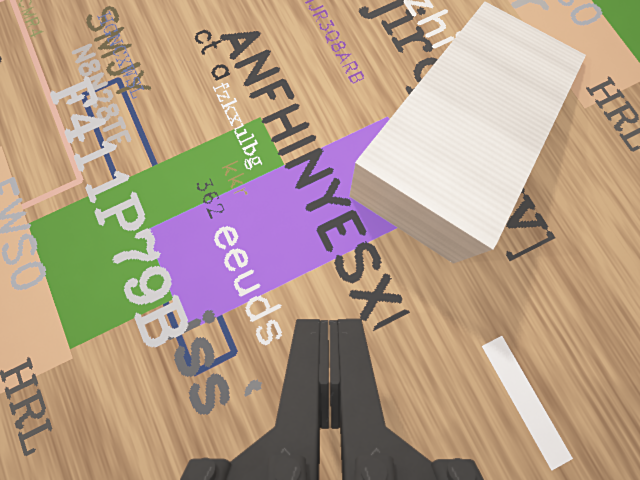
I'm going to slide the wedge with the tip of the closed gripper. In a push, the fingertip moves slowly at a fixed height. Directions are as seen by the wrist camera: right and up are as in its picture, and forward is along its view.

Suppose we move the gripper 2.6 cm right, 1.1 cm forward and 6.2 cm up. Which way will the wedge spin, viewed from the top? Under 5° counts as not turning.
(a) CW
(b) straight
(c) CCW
a

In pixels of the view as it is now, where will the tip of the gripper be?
(407, 143)

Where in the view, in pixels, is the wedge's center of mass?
(460, 140)

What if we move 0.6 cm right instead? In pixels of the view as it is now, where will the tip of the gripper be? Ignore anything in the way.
(349, 341)
